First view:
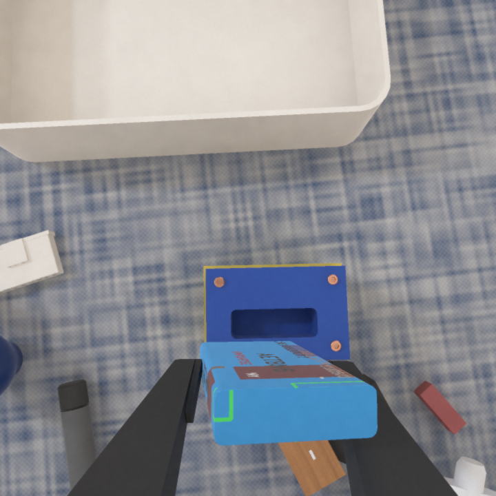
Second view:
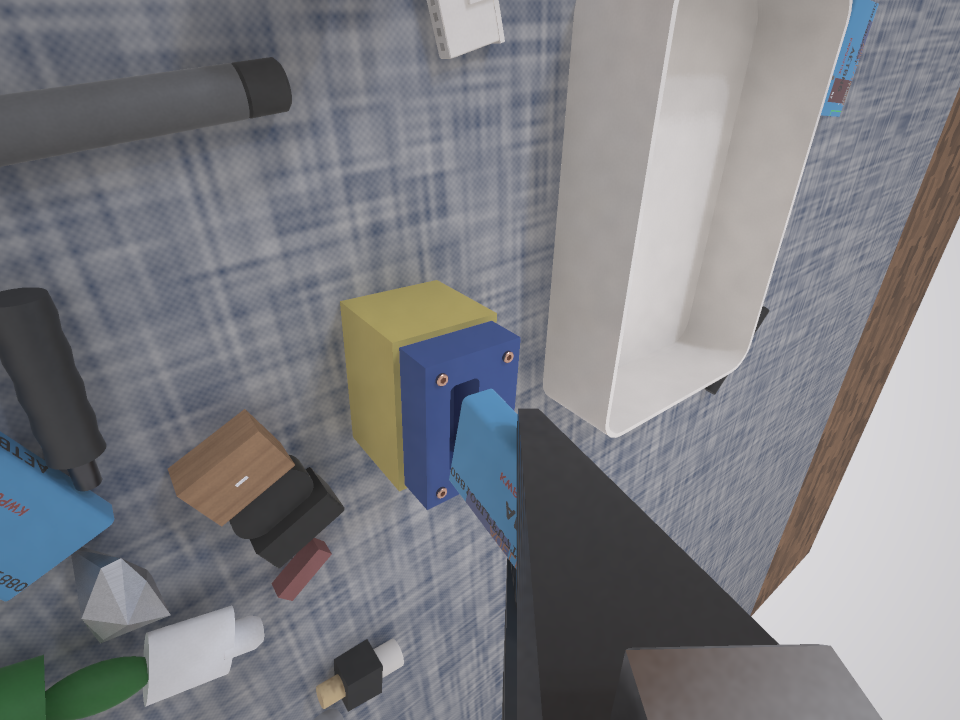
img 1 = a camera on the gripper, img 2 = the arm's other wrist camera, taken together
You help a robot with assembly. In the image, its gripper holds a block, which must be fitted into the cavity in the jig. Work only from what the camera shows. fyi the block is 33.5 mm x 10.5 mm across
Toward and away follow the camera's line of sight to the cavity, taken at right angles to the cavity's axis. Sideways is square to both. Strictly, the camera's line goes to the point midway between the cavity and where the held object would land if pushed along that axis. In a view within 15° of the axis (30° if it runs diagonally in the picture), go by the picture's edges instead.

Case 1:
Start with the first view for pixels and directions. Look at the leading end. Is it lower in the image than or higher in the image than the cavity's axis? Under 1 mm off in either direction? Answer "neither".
lower
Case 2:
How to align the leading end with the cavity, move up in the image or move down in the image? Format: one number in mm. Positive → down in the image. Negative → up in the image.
-10
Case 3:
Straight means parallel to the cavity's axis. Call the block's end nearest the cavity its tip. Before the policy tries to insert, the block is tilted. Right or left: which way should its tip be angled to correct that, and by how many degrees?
Right, 9 degrees
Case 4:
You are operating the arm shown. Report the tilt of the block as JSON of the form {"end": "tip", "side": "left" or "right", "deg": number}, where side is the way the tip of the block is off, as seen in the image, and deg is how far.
{"end": "tip", "side": "left", "deg": 9}
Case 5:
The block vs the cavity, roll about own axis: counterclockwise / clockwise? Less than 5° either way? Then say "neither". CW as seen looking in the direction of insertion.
neither
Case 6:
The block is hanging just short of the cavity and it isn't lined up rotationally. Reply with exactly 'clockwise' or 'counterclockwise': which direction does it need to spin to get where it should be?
counterclockwise
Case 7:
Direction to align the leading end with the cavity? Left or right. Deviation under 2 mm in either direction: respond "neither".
right
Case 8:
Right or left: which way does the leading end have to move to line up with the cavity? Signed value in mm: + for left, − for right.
-11
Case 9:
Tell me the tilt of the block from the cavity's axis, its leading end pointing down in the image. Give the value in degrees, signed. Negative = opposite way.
-2
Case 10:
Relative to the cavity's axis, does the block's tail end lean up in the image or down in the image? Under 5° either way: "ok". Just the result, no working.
ok
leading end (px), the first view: (247, 356)
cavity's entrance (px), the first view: (274, 323)
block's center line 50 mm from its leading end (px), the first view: (282, 396)
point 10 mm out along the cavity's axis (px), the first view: (276, 325)
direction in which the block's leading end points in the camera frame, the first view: [-0.16, 0.08, 0.98]
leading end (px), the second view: (470, 436)
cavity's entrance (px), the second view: (464, 426)
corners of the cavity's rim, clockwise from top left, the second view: (450, 387), (479, 376), (476, 460), (449, 472)
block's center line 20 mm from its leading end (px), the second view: (511, 485)
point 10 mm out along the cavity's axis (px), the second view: (482, 441)
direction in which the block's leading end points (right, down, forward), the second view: [-0.56, -0.53, 0.64]
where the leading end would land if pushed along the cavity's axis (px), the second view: (438, 408)
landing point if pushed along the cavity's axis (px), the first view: (247, 350)
